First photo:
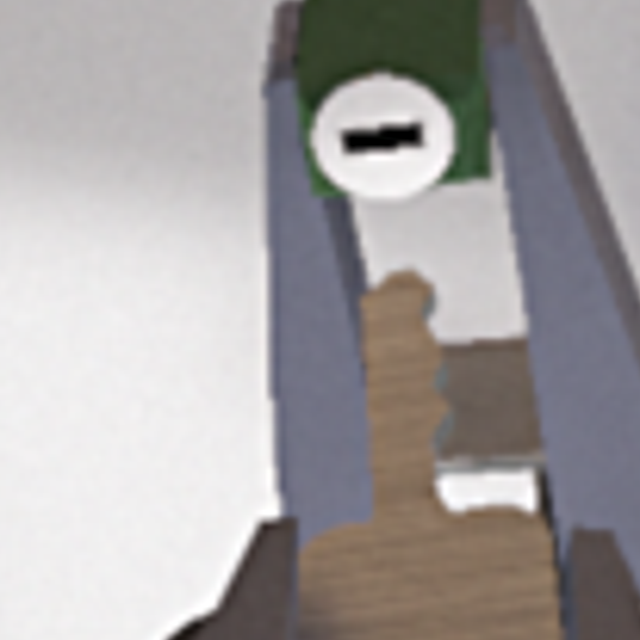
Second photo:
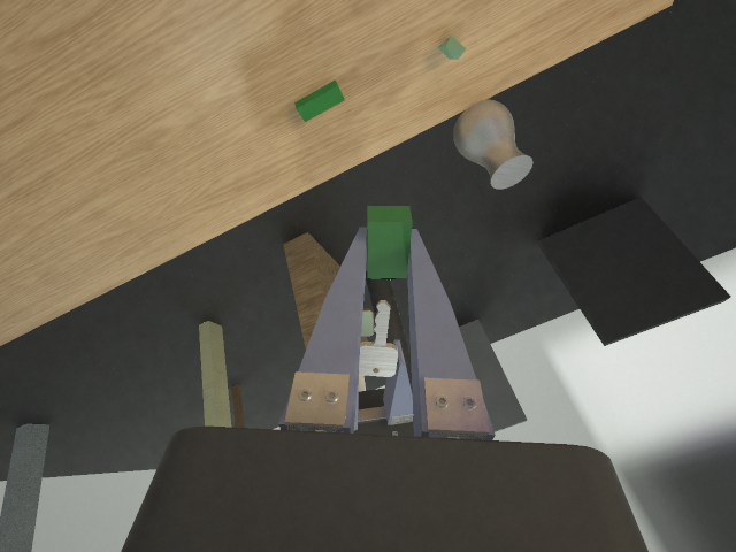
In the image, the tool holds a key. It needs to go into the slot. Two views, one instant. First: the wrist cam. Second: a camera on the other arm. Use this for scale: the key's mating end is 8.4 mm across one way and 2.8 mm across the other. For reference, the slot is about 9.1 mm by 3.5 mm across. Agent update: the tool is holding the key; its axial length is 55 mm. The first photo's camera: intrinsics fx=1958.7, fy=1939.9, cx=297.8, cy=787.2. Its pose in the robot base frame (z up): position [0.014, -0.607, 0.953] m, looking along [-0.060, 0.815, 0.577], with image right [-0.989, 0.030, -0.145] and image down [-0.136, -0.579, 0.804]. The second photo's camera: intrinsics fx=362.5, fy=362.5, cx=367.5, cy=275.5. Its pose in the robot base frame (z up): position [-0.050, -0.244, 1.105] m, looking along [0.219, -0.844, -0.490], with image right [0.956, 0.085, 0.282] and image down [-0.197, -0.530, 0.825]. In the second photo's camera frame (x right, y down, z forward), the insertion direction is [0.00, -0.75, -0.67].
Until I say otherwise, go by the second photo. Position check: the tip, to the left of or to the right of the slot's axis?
Left
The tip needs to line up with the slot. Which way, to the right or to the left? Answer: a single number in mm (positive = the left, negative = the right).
-1.8
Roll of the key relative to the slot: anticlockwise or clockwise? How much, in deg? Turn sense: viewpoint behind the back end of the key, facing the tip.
4 degrees anticlockwise
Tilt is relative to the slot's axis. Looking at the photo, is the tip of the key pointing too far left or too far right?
It's pointing too far right.
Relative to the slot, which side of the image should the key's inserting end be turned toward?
Left
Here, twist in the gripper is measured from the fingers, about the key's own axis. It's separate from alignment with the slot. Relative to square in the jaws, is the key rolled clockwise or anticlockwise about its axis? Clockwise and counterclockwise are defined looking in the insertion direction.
Anticlockwise
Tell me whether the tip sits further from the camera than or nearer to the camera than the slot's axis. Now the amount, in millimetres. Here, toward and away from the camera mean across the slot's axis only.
4.7 mm nearer
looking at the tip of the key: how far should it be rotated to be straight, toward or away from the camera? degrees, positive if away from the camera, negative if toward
-11°
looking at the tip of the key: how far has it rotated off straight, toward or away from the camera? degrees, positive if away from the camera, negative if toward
+11°
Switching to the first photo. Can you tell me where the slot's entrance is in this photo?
(382, 138)
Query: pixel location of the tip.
(403, 278)
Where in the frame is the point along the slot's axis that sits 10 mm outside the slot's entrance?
(379, 195)
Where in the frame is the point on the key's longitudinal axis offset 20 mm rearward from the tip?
(414, 434)
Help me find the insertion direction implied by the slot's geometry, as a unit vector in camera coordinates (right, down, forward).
[0.07, -0.79, 0.61]
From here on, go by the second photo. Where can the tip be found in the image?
(383, 301)
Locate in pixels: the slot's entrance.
(388, 270)
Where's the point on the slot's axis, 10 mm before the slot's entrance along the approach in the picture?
(387, 285)
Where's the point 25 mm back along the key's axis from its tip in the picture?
(379, 337)
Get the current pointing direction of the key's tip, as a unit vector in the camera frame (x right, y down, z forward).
[0.07, -0.85, -0.51]
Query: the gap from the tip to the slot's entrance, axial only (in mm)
17.9
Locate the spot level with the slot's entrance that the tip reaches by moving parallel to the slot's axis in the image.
(384, 276)
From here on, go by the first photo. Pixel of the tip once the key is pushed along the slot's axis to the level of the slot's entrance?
(408, 173)
